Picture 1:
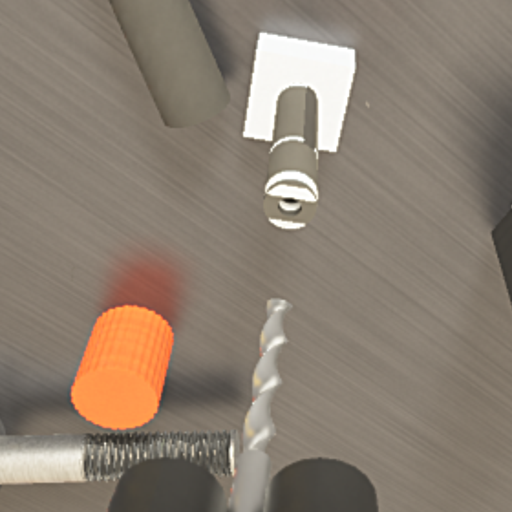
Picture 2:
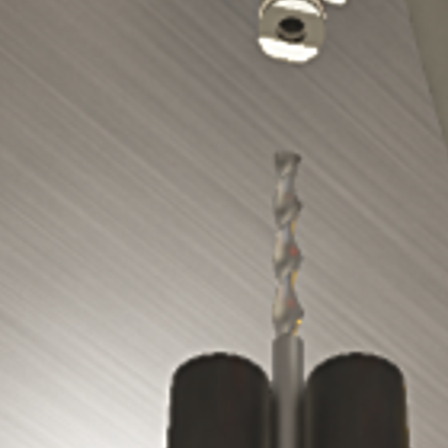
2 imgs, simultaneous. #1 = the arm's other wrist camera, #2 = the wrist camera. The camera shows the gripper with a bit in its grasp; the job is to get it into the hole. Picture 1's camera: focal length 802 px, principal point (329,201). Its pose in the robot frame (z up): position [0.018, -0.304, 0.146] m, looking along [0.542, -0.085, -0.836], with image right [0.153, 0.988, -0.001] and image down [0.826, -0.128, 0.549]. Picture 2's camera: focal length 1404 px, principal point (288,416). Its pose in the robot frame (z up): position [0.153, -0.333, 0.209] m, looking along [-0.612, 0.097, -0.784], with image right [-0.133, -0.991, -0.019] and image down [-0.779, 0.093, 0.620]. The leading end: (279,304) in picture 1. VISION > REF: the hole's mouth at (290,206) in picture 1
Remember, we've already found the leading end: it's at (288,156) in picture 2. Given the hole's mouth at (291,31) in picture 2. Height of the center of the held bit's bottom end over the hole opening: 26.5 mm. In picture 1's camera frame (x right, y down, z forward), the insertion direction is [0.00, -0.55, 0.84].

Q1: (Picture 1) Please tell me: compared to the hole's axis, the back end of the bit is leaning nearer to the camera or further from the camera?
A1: Nearer

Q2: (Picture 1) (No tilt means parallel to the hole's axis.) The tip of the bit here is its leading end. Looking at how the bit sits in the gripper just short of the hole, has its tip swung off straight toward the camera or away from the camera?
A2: Its tip has swung 11° away from the camera.

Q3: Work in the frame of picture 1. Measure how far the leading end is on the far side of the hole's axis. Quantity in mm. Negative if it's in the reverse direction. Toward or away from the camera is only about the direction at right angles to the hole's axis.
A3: -3

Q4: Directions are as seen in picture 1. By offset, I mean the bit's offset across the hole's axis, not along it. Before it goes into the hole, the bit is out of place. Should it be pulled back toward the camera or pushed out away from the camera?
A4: Pushed out

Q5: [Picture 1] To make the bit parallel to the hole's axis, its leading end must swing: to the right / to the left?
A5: Left

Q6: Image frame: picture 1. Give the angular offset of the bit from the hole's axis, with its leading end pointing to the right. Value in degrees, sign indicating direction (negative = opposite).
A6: 2
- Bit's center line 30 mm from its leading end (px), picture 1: (252,474)
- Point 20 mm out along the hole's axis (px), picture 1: (283,290)
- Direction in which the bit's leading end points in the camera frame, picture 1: [0.02, -0.38, 0.92]
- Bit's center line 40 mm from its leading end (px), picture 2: (288,435)
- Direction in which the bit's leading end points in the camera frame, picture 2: [0.00, -0.76, 0.66]
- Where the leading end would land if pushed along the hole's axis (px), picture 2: (292,55)
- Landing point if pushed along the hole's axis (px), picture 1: (288,189)
